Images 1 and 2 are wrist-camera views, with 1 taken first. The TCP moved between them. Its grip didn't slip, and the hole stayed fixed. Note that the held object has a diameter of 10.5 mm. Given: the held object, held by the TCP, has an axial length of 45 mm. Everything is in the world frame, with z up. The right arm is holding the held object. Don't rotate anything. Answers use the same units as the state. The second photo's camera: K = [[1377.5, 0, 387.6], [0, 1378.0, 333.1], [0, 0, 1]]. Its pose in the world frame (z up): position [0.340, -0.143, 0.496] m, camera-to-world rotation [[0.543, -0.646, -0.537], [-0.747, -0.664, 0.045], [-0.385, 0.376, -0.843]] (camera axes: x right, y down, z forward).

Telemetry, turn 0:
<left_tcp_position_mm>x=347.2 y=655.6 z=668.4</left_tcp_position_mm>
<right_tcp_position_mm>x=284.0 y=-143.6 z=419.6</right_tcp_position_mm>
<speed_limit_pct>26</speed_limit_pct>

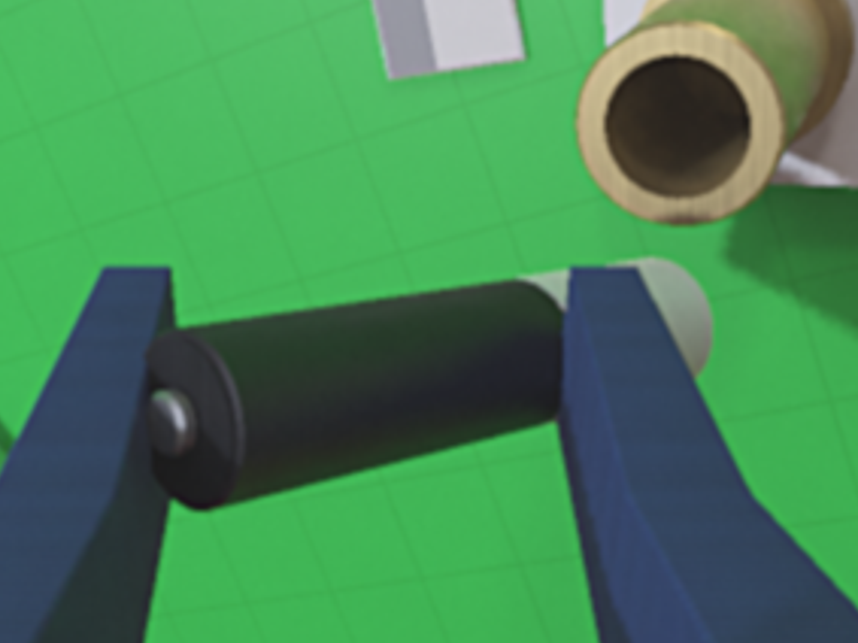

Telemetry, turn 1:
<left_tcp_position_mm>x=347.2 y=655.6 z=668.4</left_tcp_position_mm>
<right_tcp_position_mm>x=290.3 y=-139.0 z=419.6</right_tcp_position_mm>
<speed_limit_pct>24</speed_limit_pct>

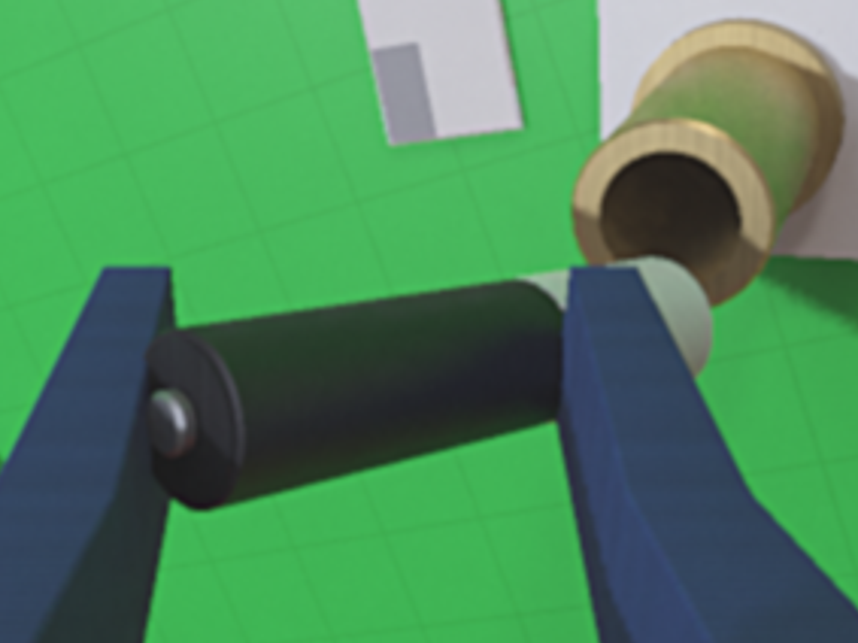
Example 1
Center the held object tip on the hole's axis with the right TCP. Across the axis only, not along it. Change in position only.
x=3.2 y=4.4 z=0.0

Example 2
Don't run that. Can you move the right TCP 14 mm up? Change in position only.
x=0.0 y=0.0 z=14.0

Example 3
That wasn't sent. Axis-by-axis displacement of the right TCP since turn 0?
x=6.3 y=4.6 z=0.0
